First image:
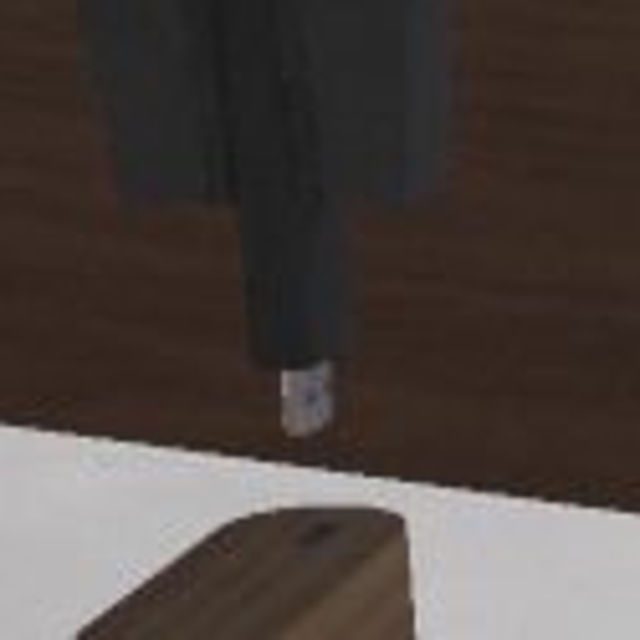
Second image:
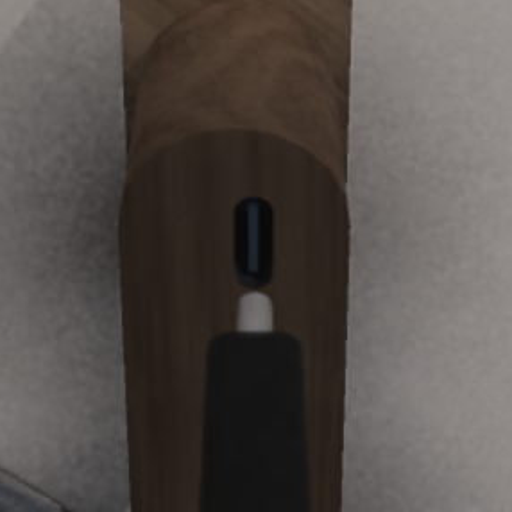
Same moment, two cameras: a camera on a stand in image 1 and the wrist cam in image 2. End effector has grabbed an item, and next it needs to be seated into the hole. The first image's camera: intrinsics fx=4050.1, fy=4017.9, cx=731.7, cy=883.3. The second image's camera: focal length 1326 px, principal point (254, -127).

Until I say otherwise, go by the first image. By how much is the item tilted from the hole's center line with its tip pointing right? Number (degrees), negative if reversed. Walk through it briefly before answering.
Tip at (310, 427)
30 mm back along its center line: (282, 109)
If it were straight, that would be at (282, 109)
The difference has a component of 0.0 px left
At about 10.97 px/mm, that's 0.0 / 10.97 = 0.0 mm
Its back end leans asin(0.0 / 30) = 0° that way
So: 0

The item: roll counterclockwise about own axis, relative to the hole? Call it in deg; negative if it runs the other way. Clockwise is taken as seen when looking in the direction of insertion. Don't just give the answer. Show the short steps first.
Across its tip, its midline runs from (297, 426) to (322, 427)
Matched to the hole, that would run from (297, 426) to (322, 427)
So it's rolled about 0°
So: 0

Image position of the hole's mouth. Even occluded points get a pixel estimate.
(319, 534)

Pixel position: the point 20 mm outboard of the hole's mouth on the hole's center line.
(301, 328)

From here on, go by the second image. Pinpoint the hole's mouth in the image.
(253, 243)

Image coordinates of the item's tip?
(254, 336)

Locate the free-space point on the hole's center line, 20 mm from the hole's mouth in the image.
(253, 432)

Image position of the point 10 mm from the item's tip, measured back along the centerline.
(254, 441)

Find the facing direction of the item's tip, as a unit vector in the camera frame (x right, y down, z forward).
[0.00, -0.37, 0.93]

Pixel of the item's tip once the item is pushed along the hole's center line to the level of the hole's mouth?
(254, 245)

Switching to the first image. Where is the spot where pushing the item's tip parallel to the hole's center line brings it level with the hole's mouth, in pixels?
(319, 534)

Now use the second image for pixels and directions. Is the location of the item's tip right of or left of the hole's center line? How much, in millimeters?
Right, 0.1 mm
